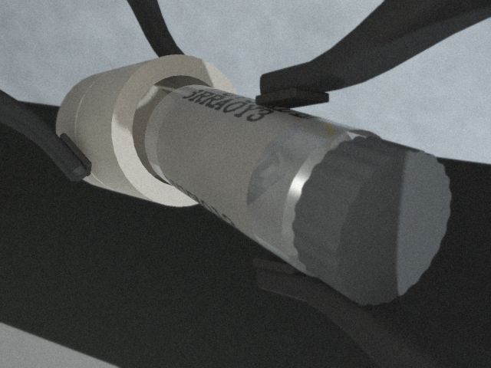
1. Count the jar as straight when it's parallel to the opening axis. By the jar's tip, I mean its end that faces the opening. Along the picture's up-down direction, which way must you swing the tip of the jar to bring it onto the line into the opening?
Downward

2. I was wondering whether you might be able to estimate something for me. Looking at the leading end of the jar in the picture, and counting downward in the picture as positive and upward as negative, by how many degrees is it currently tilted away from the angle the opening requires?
-11.5°

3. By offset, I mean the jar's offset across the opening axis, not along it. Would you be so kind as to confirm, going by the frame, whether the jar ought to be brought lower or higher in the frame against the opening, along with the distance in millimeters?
Higher, 1 mm
